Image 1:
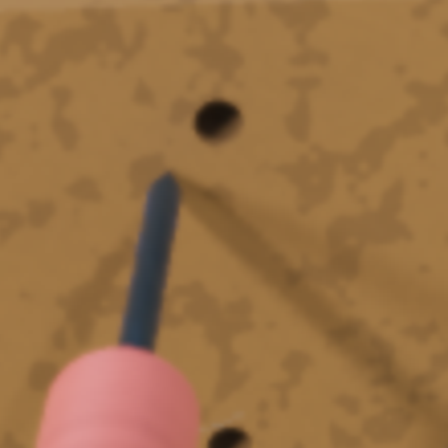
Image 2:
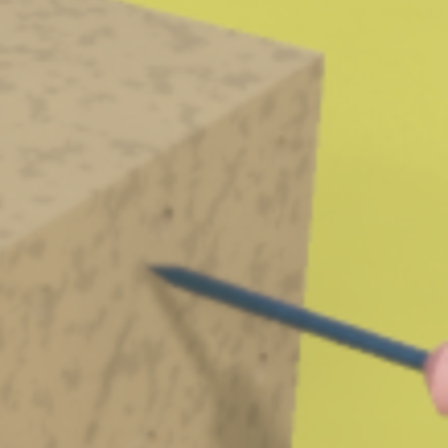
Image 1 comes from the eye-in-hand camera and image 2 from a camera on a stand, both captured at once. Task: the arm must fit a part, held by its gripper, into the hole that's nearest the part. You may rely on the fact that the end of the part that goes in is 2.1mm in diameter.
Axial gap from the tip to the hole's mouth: 0.2 mm
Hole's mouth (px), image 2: (164, 224)
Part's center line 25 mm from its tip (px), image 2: (390, 350)
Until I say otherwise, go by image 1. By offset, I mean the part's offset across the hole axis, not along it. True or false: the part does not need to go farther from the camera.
True
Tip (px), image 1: (168, 173)
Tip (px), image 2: (147, 266)
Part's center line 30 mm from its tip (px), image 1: (125, 403)
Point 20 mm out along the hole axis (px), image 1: (232, 263)
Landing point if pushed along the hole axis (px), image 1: (168, 172)
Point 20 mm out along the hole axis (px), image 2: (368, 282)
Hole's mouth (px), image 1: (218, 123)
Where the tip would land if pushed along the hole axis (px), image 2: (145, 265)
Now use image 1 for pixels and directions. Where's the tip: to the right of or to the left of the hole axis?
Left
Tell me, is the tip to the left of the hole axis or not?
Yes
